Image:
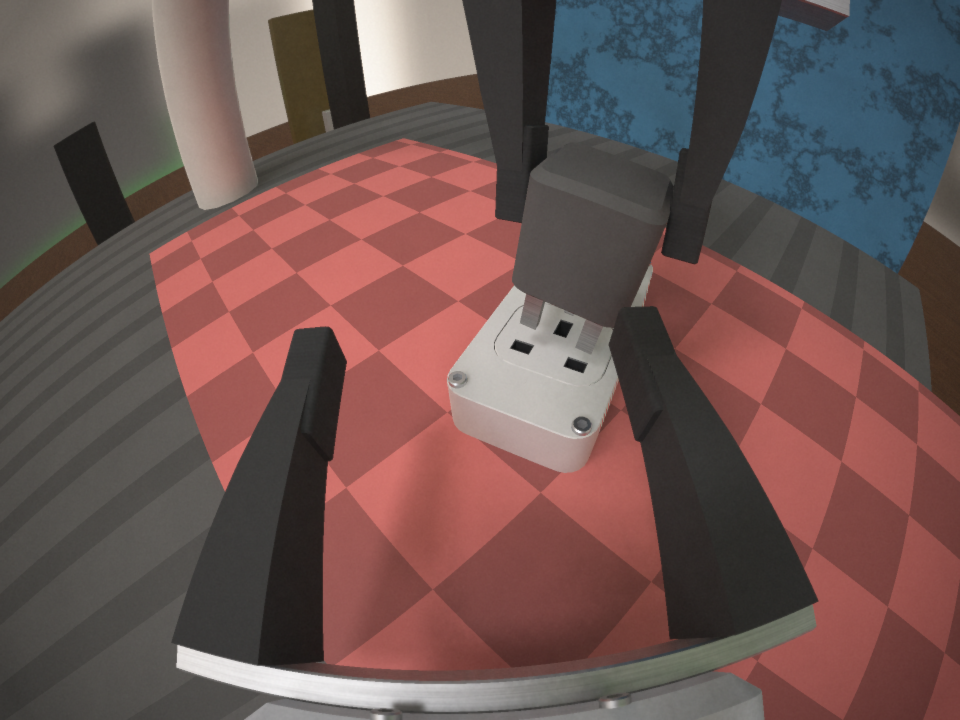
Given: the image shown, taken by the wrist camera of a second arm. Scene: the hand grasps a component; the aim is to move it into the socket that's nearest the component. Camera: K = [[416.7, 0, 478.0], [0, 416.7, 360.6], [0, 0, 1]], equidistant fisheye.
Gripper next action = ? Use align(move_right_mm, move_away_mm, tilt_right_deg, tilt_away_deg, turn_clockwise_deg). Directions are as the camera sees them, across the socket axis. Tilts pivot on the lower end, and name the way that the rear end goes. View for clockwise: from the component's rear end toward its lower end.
align(-2.1, -0.7, -8, 3, 0)
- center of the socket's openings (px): (557, 340)
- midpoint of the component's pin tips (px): (565, 320)
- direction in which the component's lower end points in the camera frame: [-0.08, 0.63, 0.78]
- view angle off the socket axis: 46°
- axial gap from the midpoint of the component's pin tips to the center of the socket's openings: 10 mm
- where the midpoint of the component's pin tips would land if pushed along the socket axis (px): (562, 339)
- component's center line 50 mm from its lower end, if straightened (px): (579, 199)
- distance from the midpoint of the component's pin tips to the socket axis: 2 mm
